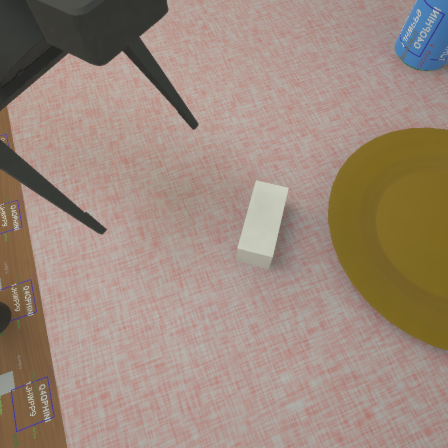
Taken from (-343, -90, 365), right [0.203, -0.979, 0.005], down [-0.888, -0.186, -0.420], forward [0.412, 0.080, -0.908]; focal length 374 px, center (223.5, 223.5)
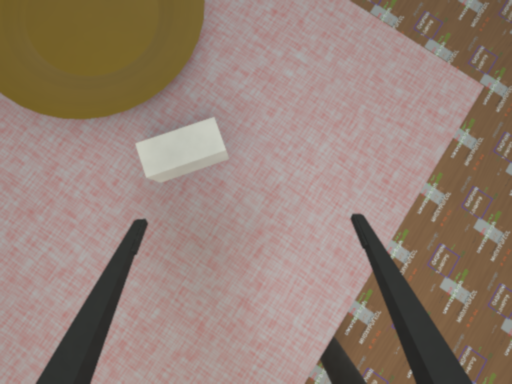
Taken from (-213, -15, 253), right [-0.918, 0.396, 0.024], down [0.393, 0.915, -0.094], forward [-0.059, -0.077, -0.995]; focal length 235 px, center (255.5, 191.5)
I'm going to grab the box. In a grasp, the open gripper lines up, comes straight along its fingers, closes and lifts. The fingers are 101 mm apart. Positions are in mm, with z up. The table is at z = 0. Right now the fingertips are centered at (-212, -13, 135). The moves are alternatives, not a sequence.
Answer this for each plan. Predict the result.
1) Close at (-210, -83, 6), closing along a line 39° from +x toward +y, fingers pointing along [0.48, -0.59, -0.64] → A finger catches its edge, and pushes it aside.
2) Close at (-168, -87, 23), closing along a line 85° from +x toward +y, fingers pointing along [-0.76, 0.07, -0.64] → It's held firmly, and lifts cleanly.
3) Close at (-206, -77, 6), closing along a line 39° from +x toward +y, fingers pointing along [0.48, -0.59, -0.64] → It slips out as the fingers close.
